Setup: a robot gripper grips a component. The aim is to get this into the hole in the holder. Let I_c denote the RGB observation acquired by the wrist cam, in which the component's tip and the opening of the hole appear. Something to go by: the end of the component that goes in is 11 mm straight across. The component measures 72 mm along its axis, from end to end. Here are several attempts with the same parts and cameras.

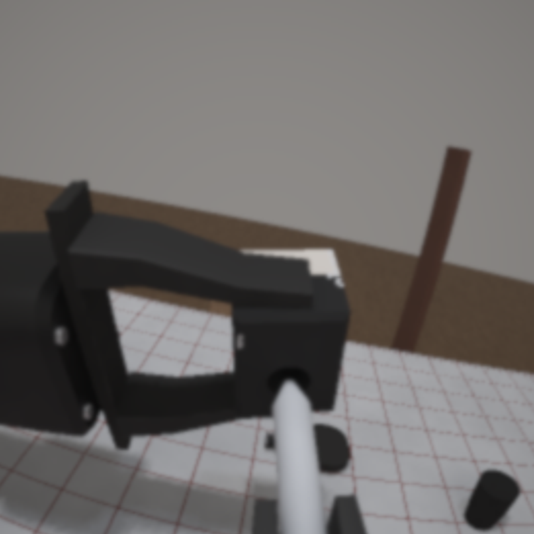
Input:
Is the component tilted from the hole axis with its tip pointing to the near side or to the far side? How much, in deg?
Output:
0°
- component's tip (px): (289, 383)
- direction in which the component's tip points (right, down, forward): [-0.02, -0.55, 0.83]
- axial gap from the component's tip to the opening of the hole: 0 mm

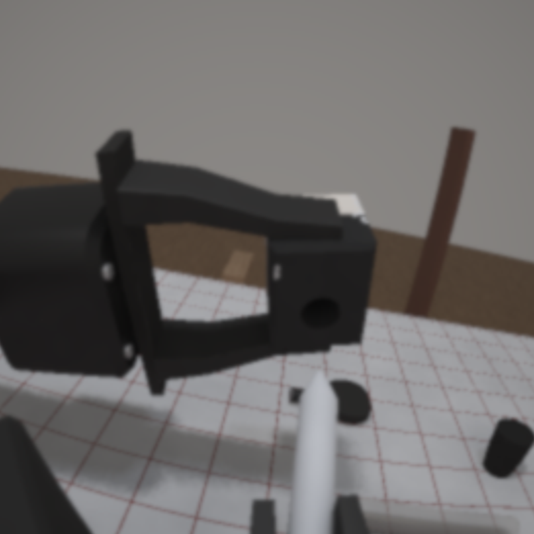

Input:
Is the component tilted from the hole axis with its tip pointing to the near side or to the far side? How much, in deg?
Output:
near side, 1°
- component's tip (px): (319, 374)
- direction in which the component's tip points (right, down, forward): [0.13, -0.62, 0.78]
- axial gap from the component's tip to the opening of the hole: 22 mm

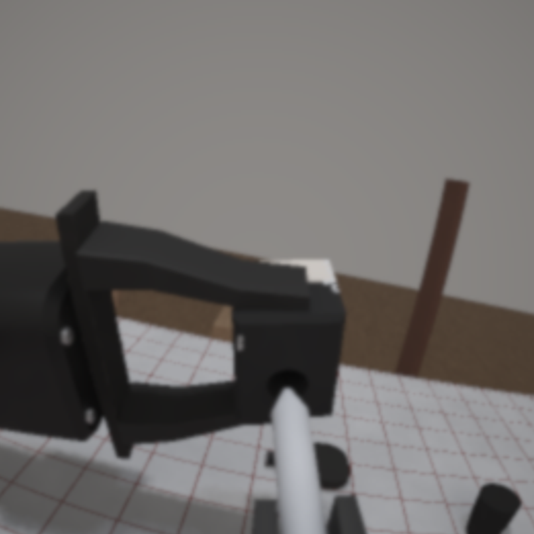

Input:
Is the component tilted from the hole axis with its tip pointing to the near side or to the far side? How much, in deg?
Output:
0°
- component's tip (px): (287, 391)
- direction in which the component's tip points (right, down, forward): [-0.03, -0.48, 0.87]
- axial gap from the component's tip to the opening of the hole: 3 mm

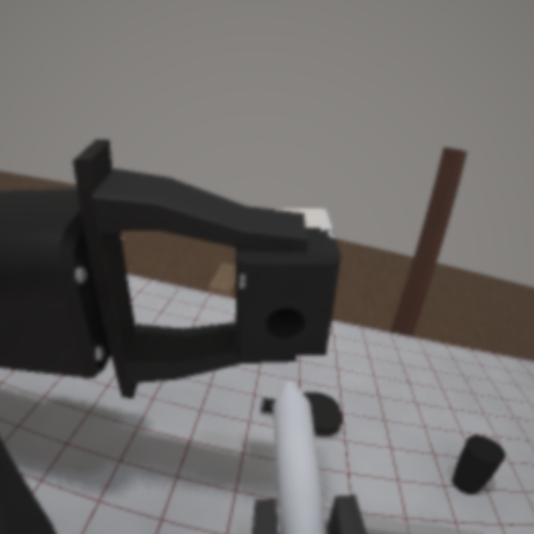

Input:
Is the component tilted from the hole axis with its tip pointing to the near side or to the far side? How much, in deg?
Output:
0°
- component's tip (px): (289, 383)
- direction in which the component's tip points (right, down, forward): [-0.02, -0.55, 0.83]
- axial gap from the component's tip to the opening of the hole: 23 mm

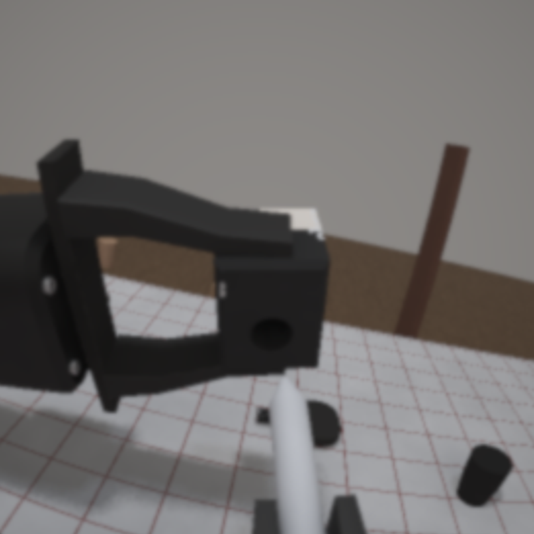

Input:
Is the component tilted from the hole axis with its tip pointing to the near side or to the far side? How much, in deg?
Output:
near side, 2°
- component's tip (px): (285, 379)
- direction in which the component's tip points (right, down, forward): [-0.04, -0.58, 0.82]
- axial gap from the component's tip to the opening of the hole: 11 mm
